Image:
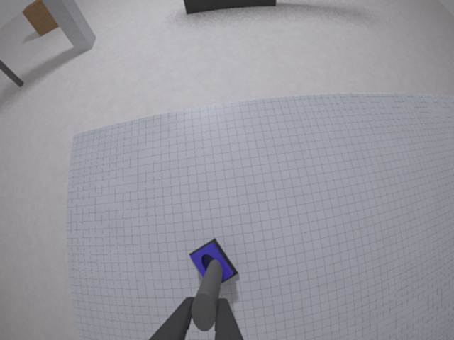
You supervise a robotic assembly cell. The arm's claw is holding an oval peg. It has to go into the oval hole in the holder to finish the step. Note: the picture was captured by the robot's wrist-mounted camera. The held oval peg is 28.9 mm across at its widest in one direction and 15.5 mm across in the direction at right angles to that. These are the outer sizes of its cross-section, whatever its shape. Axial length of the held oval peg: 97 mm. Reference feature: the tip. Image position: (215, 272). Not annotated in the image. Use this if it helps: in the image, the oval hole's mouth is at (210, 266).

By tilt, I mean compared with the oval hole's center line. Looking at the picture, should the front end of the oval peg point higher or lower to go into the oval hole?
lower

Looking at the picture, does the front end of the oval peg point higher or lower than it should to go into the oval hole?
higher

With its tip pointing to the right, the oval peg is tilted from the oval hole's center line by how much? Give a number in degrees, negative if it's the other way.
-1

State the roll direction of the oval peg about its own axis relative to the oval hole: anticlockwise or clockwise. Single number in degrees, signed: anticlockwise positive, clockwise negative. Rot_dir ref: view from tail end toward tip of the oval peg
-33

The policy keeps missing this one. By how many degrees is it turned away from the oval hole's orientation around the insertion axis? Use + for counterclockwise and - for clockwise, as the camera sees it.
-33°

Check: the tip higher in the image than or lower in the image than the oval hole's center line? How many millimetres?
lower, 6.7 mm

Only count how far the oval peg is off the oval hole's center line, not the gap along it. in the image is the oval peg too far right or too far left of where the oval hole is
too far right

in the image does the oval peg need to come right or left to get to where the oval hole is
left
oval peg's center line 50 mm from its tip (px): (210, 289)
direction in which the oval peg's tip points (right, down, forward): [0.03, 0.17, 0.99]
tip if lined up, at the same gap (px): (210, 266)
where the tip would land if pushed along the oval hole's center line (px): (215, 272)
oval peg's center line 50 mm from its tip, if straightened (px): (208, 280)
